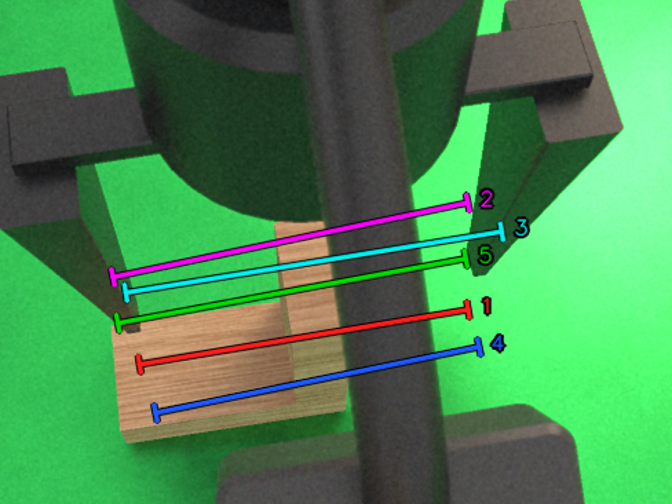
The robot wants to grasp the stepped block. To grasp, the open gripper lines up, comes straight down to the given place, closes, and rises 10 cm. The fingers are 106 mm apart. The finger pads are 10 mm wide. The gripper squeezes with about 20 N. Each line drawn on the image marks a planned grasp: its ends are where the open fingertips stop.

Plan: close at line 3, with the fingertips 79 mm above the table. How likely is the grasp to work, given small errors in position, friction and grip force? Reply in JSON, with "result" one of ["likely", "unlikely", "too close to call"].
{"result": "unlikely"}
